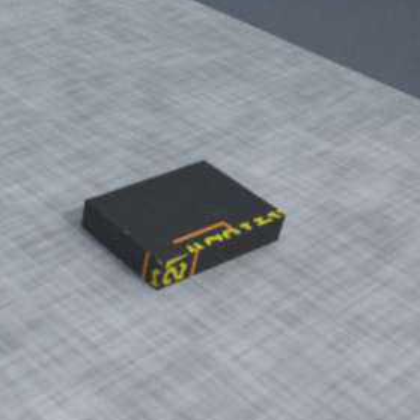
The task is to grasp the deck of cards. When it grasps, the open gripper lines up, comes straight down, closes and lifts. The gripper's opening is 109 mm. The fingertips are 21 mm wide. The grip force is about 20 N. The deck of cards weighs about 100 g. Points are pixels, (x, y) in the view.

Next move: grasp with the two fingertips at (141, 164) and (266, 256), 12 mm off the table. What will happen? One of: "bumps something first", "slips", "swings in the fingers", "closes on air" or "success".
success
